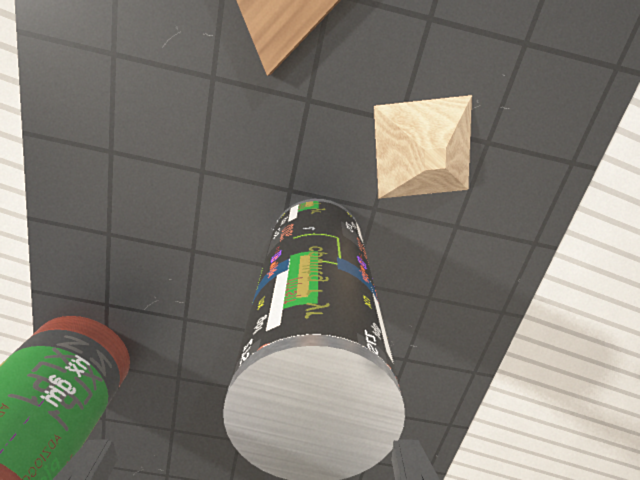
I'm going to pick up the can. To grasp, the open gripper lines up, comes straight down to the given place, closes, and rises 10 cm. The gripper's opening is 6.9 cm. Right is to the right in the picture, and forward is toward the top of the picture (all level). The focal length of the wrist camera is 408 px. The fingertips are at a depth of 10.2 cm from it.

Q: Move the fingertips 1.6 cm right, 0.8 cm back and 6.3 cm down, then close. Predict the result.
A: It's held firmly, and lifts cleanly.

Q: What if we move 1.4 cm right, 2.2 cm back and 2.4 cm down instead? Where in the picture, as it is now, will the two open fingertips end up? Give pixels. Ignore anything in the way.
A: [206, 434] and [418, 434]

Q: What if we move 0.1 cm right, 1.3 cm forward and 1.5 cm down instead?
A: [135, 367] and [388, 367]
